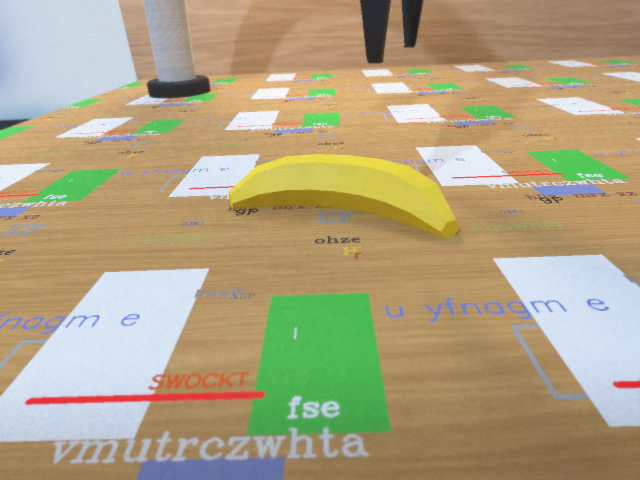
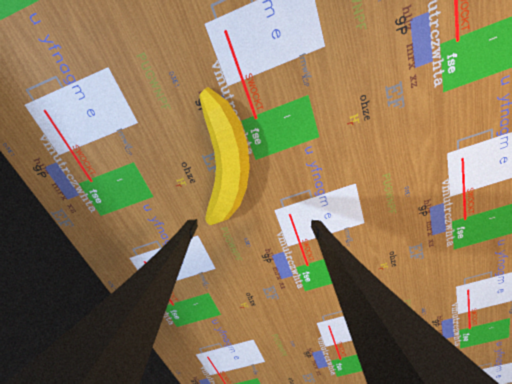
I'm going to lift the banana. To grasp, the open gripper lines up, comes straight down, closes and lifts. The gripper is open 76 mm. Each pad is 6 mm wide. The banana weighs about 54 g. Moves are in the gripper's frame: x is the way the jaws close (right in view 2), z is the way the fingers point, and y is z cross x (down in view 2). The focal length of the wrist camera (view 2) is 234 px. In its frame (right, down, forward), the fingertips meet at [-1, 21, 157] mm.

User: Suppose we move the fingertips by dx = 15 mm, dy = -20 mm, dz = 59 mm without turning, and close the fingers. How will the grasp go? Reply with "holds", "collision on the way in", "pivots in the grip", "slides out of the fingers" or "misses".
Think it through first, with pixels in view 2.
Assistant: Open fingertips: [227, 169] and [314, 169]
Their height above the table: 17 mm
Way in: a finger hits the banana at [226, 170].
Answer: collision on the way in
